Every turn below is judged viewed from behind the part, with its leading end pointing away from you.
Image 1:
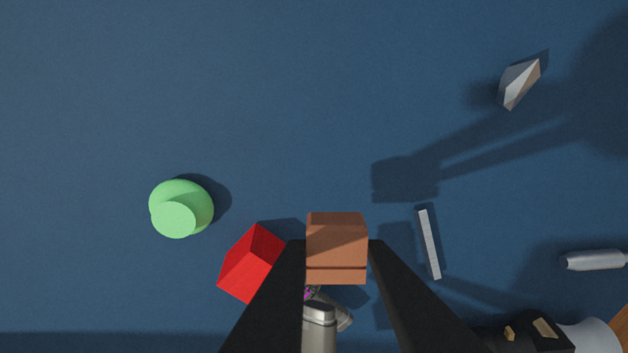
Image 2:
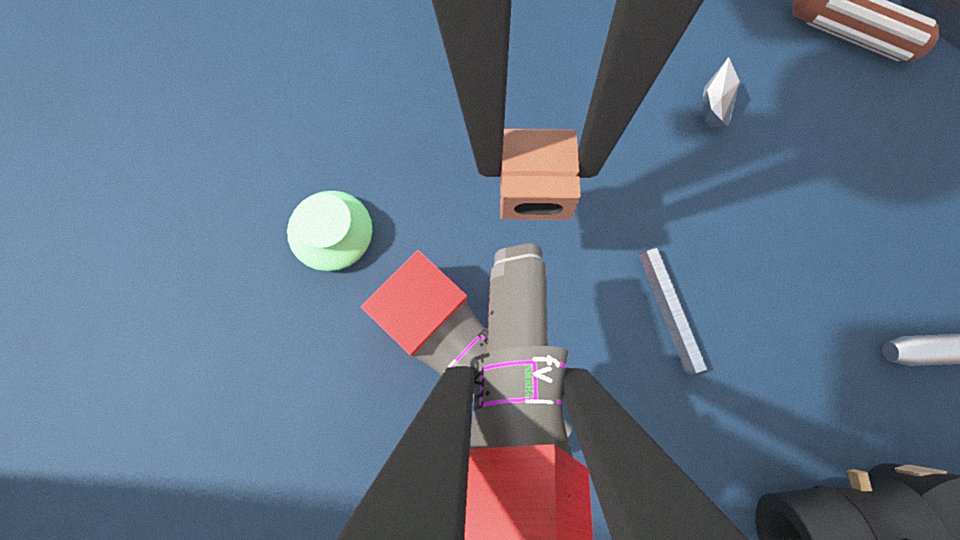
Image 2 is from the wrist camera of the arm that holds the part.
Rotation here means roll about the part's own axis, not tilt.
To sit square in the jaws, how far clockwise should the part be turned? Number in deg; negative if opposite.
26
